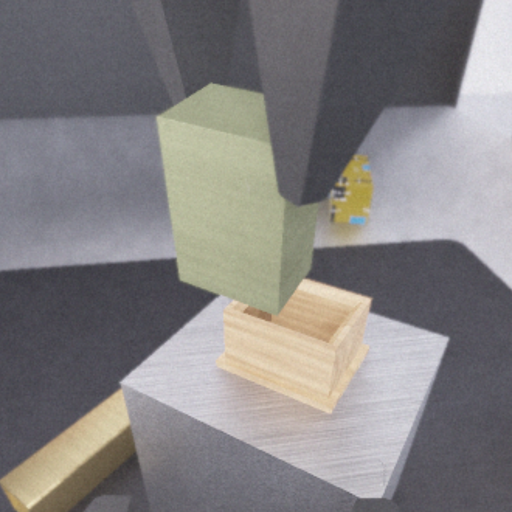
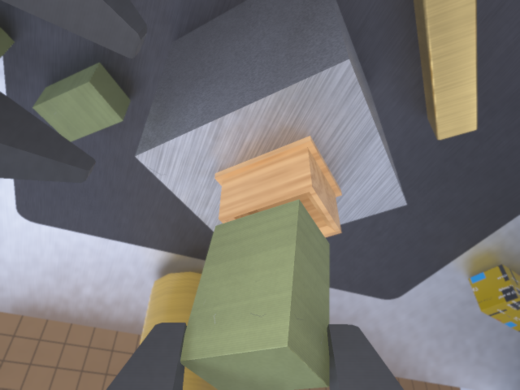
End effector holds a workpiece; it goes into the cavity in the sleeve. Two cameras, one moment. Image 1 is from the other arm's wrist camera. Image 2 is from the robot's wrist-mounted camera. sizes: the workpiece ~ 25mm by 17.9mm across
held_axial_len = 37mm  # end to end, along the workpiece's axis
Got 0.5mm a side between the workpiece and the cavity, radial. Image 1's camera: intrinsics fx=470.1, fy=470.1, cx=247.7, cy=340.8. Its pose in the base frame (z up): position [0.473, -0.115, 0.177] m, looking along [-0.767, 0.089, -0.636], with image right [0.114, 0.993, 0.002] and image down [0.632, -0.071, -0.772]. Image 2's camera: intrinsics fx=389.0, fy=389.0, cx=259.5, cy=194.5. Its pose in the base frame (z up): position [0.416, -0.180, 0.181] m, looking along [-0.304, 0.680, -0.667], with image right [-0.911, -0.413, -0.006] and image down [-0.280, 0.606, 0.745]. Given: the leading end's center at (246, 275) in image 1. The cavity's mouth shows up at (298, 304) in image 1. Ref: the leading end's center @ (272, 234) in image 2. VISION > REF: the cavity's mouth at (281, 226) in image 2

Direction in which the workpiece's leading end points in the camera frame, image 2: [0.13, -0.69, 0.72]

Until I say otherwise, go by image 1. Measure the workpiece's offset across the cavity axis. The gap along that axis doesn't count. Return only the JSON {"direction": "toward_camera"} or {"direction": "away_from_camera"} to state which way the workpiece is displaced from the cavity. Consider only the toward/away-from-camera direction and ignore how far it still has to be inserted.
{"direction": "toward_camera"}

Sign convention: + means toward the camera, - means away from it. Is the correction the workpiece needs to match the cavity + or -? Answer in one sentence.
The correction is -.
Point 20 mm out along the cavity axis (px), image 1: (304, 238)

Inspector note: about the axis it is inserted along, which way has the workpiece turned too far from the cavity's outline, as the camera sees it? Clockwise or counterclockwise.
counterclockwise

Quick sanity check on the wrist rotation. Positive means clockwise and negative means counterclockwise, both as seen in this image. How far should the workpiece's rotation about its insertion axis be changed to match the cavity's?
2°
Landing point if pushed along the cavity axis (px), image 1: (246, 333)
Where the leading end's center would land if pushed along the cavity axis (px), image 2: (271, 186)
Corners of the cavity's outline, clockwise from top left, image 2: (233, 221), (305, 197), (328, 230), (260, 250)
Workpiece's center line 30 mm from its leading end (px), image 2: (257, 341)
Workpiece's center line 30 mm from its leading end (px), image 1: (245, 149)
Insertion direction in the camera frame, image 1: [0.00, 0.77, 0.64]

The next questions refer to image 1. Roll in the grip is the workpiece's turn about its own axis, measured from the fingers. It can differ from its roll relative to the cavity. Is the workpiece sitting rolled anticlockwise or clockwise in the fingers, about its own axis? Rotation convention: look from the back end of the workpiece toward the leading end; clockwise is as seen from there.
Anticlockwise

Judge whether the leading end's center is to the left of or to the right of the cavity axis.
Left

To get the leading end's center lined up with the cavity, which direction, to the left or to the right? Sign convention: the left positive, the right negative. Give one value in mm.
-13.6
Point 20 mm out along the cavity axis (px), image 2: (283, 279)

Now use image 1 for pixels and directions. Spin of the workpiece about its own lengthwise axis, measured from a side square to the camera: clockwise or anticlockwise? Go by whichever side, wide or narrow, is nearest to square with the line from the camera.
Clockwise

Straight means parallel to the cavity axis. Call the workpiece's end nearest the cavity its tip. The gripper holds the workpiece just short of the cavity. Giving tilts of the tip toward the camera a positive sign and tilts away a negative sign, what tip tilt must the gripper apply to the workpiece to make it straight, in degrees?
+8°

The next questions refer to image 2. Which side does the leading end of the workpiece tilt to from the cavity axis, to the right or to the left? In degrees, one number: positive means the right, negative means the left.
7
